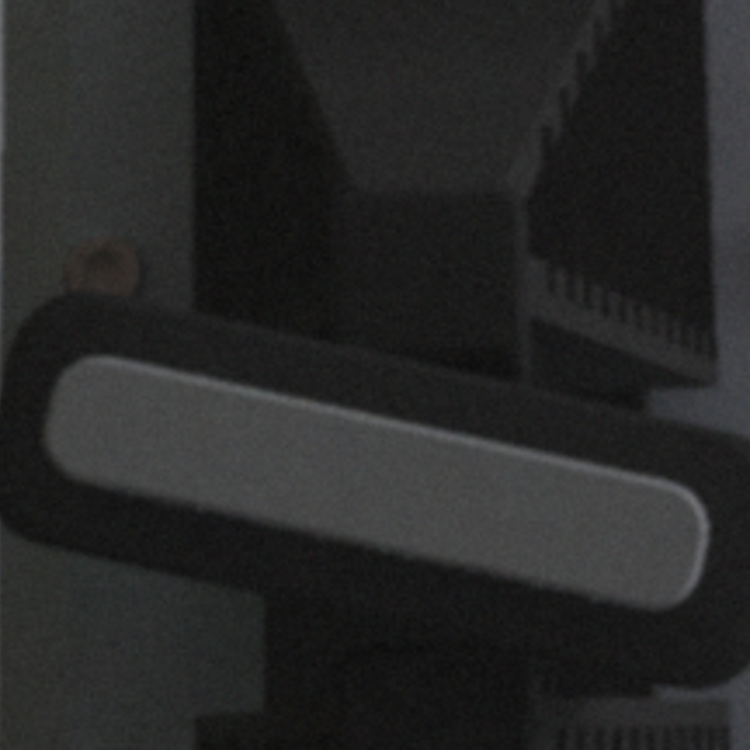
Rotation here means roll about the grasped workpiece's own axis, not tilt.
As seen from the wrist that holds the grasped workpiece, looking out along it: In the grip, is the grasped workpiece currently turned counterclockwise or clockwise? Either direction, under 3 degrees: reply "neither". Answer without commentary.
counterclockwise
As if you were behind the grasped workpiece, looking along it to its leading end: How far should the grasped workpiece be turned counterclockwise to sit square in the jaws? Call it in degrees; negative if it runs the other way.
-14.1
